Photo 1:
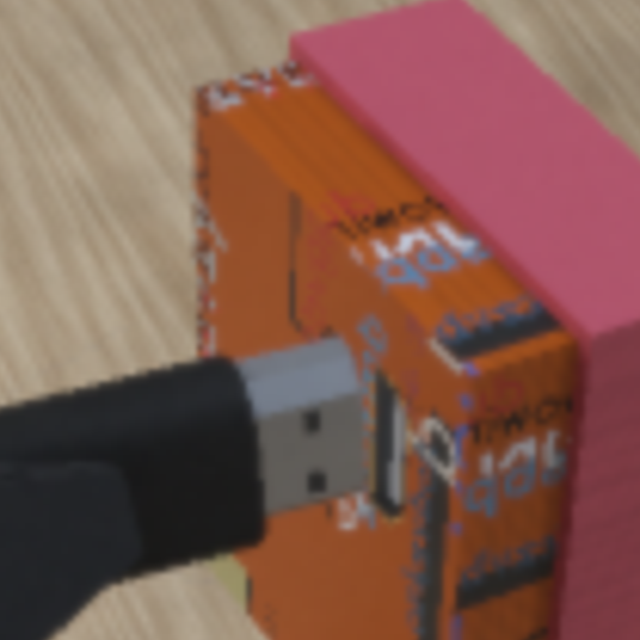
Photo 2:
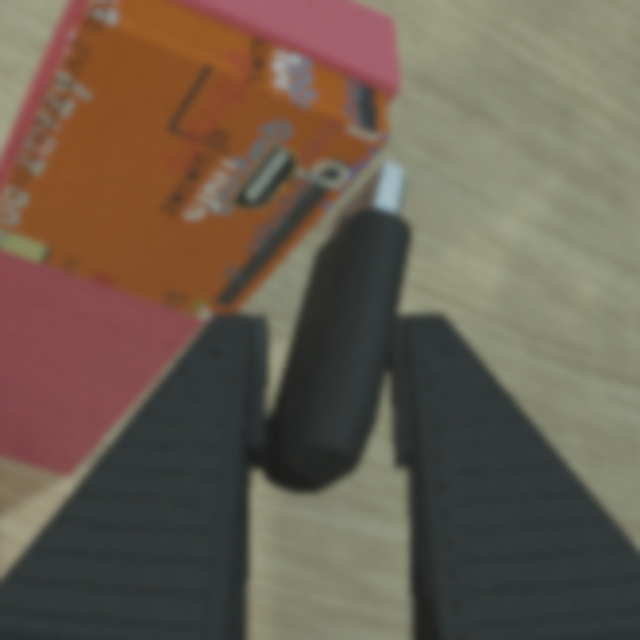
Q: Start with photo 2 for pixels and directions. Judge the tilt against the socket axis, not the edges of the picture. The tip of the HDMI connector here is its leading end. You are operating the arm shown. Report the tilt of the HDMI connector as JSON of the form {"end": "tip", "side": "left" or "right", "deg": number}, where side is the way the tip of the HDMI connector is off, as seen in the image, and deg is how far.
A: {"end": "tip", "side": "right", "deg": 12}
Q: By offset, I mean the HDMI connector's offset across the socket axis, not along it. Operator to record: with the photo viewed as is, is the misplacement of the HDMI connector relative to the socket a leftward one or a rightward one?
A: Rightward
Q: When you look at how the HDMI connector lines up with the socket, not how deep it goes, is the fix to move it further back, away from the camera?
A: Yes
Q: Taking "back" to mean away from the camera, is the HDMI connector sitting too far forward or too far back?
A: too far forward
